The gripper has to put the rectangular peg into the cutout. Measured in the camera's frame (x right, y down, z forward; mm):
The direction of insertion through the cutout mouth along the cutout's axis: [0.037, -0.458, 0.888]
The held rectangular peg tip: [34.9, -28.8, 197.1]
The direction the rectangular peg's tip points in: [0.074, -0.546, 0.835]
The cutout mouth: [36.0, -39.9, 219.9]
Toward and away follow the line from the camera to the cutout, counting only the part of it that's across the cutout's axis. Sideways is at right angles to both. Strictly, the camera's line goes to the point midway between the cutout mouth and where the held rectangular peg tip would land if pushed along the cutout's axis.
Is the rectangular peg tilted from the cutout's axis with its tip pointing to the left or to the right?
Right

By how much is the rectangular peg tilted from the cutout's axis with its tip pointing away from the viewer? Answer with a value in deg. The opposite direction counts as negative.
-4.5

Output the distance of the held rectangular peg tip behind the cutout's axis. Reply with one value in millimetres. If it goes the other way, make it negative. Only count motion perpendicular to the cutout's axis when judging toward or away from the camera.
-0.6
